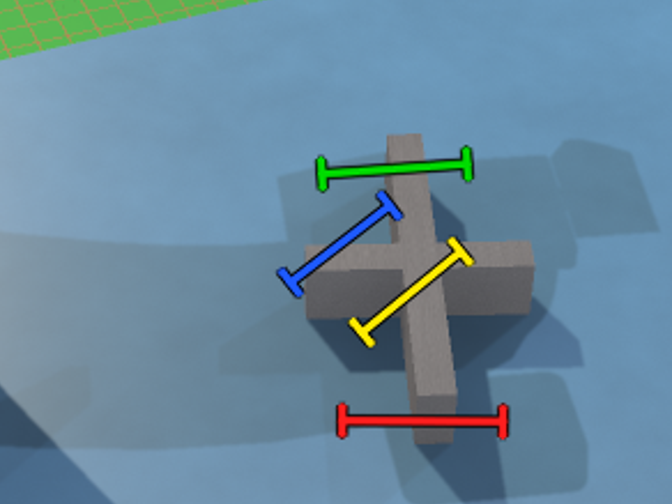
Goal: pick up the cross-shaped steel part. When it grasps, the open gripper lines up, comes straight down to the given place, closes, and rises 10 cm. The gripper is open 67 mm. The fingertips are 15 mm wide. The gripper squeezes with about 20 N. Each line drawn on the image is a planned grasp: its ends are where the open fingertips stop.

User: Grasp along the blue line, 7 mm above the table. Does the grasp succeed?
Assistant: No.
